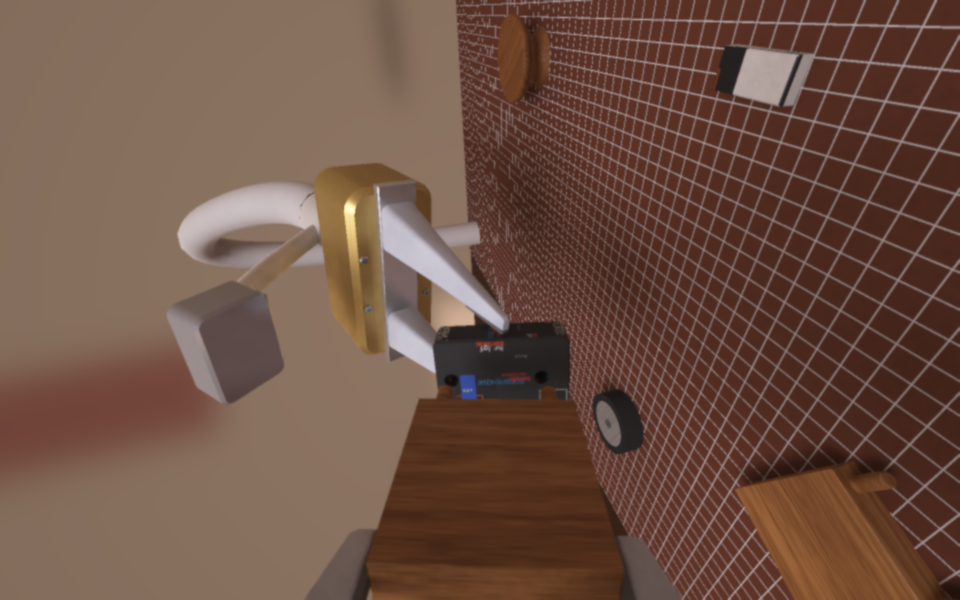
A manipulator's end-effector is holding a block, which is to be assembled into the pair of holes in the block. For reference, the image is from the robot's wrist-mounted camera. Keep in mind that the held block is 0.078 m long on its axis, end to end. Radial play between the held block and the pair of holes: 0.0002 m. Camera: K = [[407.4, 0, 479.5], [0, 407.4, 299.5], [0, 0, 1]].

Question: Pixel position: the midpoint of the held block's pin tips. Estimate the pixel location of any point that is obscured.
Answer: (496, 391)

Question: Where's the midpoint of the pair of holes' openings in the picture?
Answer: (496, 379)

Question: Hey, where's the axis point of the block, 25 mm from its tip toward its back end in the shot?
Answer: (495, 432)

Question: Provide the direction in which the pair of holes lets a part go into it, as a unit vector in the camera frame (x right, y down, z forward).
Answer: [0.05, -0.35, 0.93]

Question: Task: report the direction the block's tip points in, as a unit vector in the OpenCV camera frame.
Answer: [0.05, -0.35, 0.93]

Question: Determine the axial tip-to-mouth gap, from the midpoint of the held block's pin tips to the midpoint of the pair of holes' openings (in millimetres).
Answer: 19.8

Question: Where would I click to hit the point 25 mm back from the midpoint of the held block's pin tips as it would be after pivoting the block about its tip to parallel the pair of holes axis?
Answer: (495, 432)

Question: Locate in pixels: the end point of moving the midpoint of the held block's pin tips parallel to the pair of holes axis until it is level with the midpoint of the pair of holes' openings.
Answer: (496, 366)

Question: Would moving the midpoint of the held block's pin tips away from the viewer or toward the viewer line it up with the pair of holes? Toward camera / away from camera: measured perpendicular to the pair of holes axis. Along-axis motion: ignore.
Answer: away

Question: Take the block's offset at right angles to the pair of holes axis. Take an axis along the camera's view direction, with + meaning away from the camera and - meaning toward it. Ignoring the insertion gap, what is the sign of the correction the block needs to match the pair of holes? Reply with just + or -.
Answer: +

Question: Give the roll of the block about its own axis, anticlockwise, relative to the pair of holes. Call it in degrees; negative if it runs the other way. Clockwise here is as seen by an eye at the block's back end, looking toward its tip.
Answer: -3.0

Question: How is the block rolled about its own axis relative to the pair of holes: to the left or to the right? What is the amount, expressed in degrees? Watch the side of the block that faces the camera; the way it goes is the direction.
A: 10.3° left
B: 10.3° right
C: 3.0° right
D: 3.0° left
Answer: C
